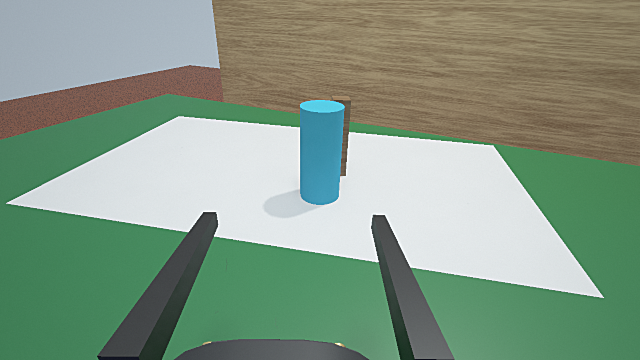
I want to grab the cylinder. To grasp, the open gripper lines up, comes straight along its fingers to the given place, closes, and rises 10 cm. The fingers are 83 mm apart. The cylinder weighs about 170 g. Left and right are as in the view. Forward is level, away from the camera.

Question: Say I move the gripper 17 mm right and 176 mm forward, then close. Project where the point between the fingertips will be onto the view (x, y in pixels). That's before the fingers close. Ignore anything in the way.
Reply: (322, 119)

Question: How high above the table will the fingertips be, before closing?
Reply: 101 mm

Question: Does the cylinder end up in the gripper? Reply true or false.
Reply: false

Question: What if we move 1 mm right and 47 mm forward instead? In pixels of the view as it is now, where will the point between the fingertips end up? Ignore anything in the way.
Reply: (300, 177)

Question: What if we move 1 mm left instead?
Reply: (292, 219)

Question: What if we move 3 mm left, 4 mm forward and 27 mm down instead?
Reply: (291, 252)

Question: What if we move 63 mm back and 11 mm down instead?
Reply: (283, 339)

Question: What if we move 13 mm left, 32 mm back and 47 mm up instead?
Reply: (252, 166)

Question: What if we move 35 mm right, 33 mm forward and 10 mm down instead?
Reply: (352, 203)

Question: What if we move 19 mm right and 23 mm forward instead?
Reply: (329, 197)

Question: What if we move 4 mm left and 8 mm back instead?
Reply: (286, 228)
